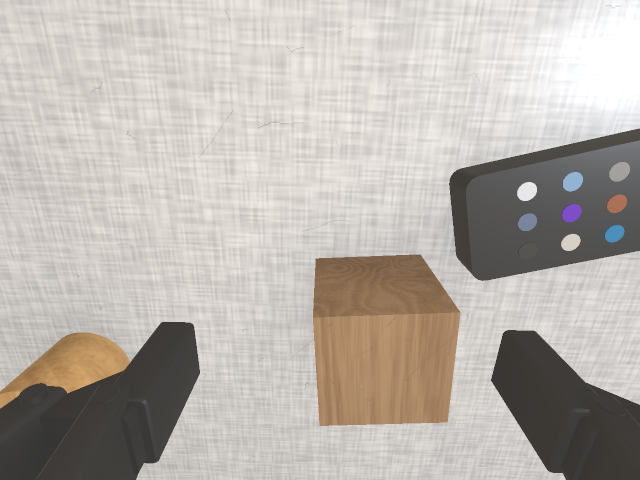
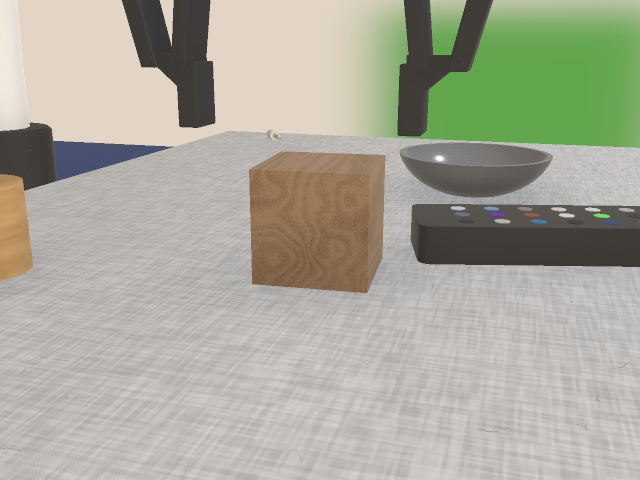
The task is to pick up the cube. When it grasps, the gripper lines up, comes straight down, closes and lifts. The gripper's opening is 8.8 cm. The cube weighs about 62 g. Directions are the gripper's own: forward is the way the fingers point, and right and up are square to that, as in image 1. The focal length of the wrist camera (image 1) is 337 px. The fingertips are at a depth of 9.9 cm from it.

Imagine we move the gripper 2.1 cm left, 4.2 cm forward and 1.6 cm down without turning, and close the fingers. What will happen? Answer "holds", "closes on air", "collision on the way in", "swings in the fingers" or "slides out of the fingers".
collision on the way in

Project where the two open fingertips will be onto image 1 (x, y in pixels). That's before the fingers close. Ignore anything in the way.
[186, 315] and [391, 320]

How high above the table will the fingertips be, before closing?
1.6 cm

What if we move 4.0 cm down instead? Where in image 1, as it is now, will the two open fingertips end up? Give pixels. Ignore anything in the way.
[210, 446] and [470, 452]

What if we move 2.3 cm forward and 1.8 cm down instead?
[223, 347] and [456, 353]

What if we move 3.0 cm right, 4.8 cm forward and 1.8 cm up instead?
[307, 237] and [522, 242]
